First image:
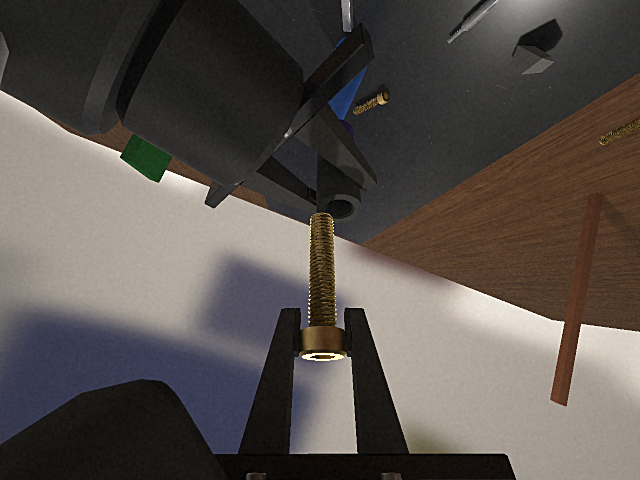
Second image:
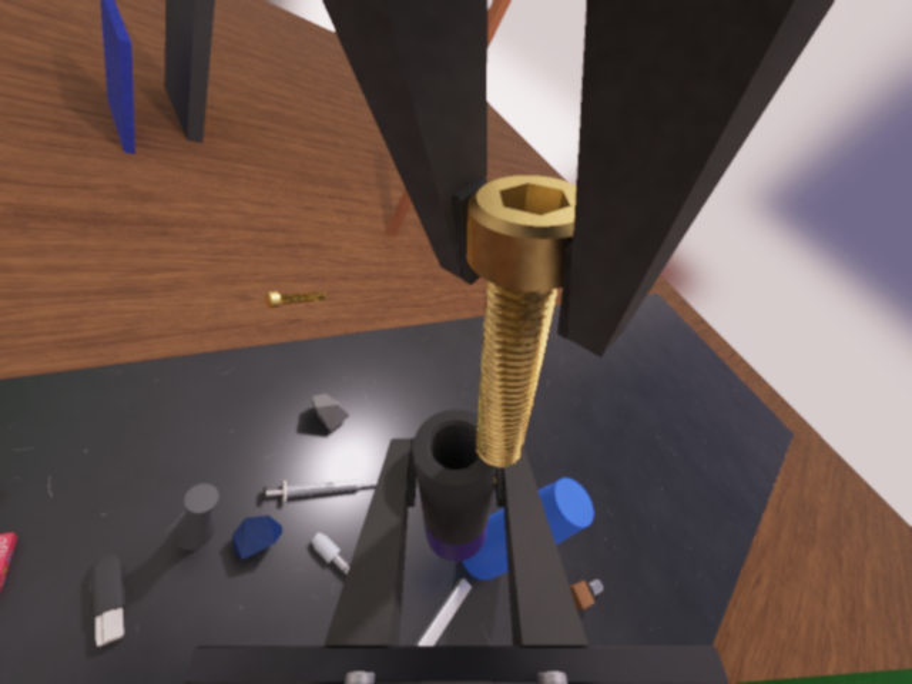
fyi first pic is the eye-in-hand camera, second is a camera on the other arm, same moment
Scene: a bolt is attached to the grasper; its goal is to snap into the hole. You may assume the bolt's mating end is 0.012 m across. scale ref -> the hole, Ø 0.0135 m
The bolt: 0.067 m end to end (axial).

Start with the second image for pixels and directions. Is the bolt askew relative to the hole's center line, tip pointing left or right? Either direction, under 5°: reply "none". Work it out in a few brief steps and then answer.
Tip at (498, 447)
50 mm back along its center line: (520, 294)
If it were straight, that would be at (520, 294)
The difference has a component of 0.3 px left
At about 5.88 px/mm, that's 0.3 / 5.88 = 0.1 mm
Its tail end leans asin(0.1 / 50) = 0° that way
=> none

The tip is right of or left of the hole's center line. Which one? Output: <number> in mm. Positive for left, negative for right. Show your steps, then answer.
Tip at (498, 447), hole at (455, 444)
Gap along the axis ≈ 0.2 mm
Pushed straight in, it lands at (498, 447)
Its miss has a component of 42.8 px right
Scale that way ≈ 3.82 px/mm
Offset = 42.8 / 3.82 = 11.2 mm
=> -11.2
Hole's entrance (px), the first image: (339, 209)
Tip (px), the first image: (321, 218)
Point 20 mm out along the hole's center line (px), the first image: (340, 243)
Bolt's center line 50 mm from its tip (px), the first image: (322, 313)
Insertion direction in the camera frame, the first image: [0.00, -0.84, 0.54]
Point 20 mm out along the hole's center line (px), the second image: (455, 397)
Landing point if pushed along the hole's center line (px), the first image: (321, 218)
